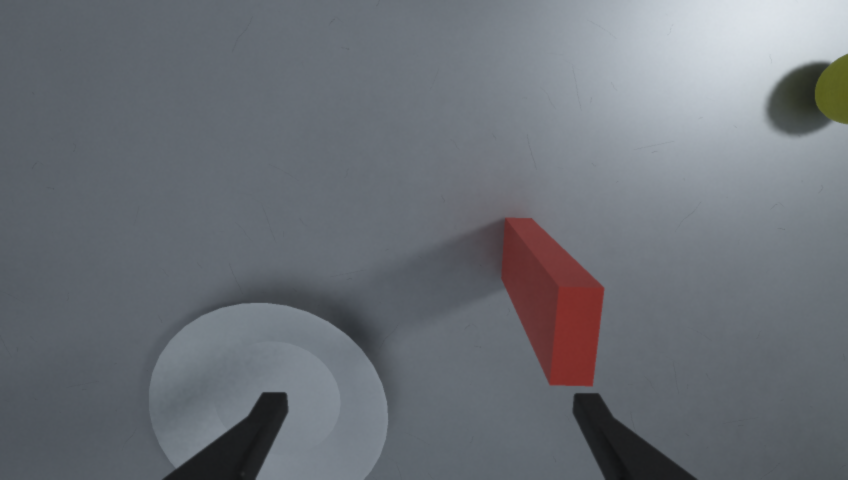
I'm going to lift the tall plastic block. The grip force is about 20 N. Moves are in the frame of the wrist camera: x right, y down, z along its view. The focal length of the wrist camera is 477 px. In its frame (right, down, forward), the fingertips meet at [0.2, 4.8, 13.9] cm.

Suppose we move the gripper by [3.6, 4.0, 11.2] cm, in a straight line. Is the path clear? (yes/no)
yes

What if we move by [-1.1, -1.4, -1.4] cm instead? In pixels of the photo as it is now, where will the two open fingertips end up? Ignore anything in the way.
[229, 367] and [546, 367]

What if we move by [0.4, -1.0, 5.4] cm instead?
[336, 332] and [541, 332]

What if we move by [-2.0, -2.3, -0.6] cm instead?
[211, 327] and [506, 328]

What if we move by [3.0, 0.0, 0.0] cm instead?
[390, 402] and [675, 403]

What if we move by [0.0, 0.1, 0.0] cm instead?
[288, 405] and [572, 406]

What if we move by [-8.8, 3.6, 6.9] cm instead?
[131, 430] and [320, 431]

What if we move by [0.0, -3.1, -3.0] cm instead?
[250, 313] and [614, 313]
